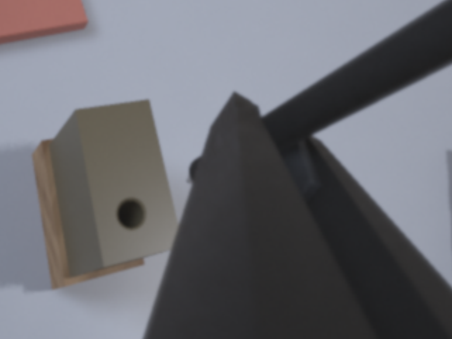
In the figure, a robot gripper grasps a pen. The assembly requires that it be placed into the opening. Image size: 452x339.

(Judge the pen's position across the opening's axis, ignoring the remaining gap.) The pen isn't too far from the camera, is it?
Yes, it is.
